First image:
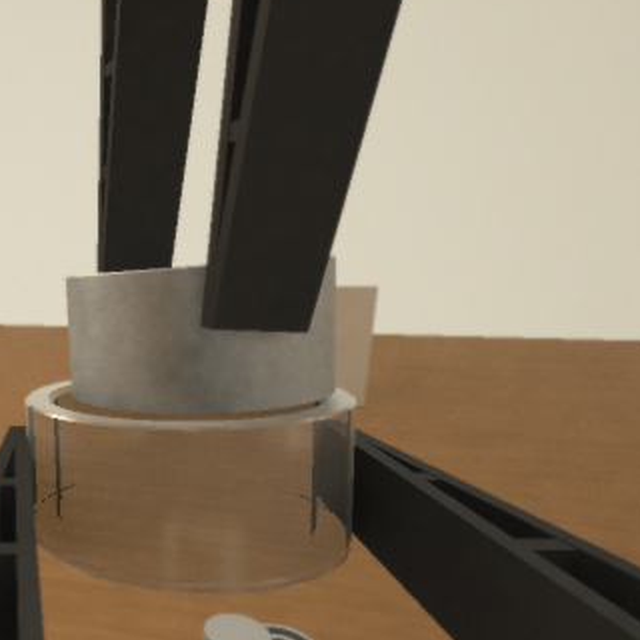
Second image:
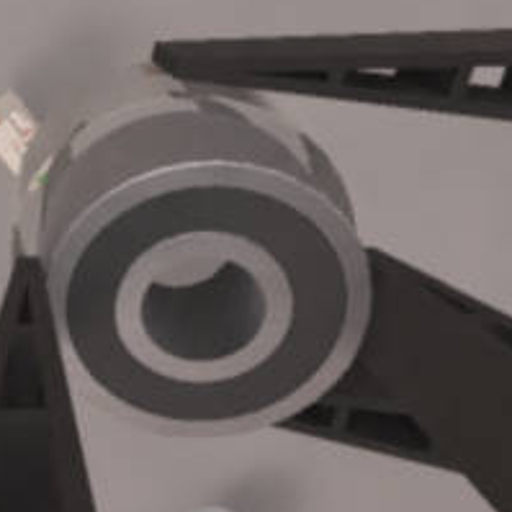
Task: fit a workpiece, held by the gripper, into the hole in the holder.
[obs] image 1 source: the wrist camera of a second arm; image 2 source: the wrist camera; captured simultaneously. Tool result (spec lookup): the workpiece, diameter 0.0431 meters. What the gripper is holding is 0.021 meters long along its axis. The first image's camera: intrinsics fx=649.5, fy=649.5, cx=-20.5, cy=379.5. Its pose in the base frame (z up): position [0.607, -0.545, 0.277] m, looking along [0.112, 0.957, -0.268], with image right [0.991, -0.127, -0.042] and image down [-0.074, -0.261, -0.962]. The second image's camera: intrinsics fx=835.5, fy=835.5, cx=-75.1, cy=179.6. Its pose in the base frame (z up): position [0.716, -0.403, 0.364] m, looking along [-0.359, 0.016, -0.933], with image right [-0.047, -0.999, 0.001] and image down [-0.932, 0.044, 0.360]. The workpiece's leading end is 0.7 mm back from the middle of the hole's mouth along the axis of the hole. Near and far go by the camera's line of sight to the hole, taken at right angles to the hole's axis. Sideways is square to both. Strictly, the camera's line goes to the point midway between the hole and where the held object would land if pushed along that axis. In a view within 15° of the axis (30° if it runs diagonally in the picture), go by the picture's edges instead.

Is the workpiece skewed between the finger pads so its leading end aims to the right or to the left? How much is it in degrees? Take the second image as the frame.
4 degrees right
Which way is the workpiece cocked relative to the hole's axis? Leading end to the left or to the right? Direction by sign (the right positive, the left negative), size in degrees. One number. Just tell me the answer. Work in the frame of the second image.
1
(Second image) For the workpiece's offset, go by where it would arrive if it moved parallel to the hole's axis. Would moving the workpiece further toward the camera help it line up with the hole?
No
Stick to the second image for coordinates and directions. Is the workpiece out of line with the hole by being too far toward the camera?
Yes
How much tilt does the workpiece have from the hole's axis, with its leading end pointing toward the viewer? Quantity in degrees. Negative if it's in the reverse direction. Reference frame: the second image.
1
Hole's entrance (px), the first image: (178, 393)
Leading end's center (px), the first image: (195, 387)
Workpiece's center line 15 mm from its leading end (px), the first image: (193, 301)
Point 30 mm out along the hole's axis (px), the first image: (177, 216)
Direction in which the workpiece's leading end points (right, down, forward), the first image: [0.08, 0.99, 0.15]
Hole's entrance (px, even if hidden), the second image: (178, 257)
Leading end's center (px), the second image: (178, 241)
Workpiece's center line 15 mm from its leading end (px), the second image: (195, 288)
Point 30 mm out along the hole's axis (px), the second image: (215, 362)
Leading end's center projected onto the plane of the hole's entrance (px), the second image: (178, 239)
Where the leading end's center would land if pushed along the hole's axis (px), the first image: (195, 391)
